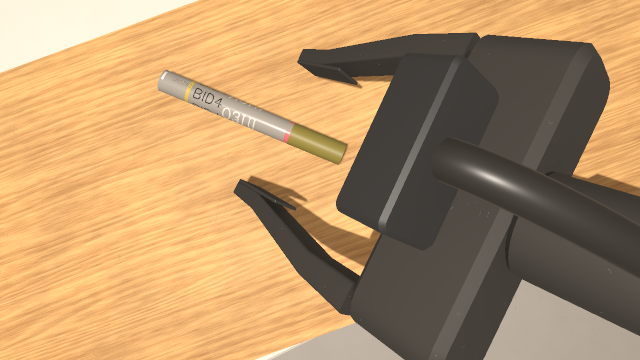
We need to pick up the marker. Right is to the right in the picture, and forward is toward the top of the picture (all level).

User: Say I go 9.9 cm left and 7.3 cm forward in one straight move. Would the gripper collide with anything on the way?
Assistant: No.
